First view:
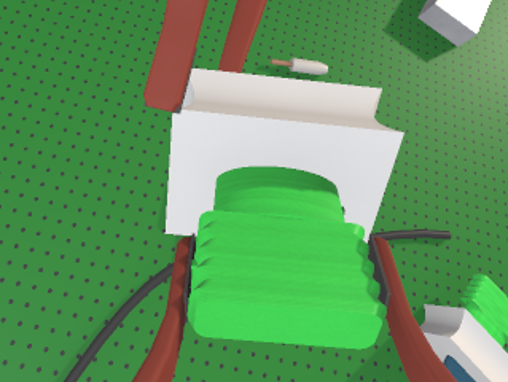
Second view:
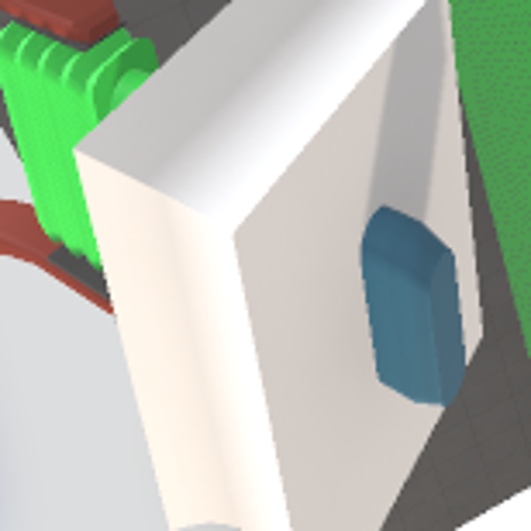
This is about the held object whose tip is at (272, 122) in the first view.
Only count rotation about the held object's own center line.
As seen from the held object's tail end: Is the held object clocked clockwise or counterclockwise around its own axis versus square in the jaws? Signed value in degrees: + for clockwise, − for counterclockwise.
7
